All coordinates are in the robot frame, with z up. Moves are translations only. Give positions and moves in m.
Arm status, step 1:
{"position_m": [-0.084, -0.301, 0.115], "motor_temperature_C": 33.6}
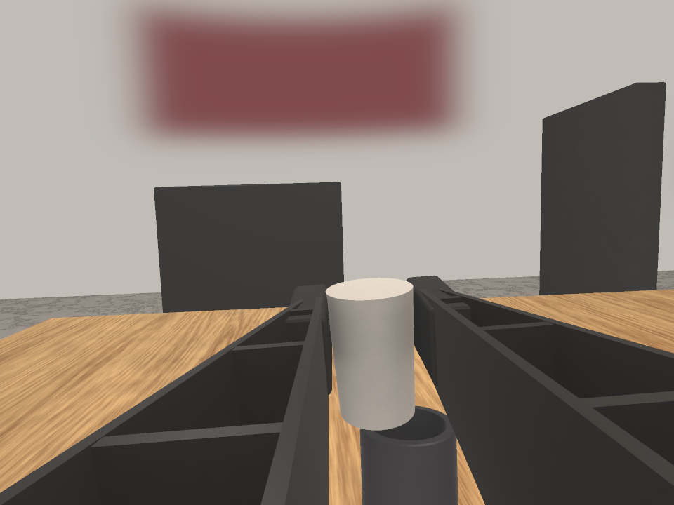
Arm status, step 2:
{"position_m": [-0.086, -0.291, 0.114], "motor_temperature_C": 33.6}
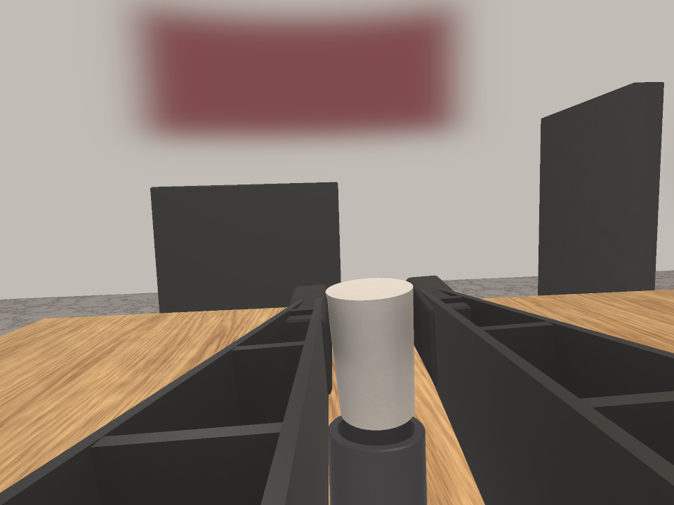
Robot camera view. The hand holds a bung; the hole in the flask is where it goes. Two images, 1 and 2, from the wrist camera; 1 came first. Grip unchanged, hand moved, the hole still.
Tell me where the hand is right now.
[-0.086, -0.291, 0.114]

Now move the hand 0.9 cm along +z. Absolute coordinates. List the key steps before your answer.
Now at [-0.086, -0.291, 0.114]
Move by [0.000, 0.000, 0.009]
x: -0.086 + 0.000 = -0.086
y: -0.291 + 0.000 = -0.291
z: 0.114 + 0.009 = 0.123
Answer: [-0.086, -0.291, 0.123]
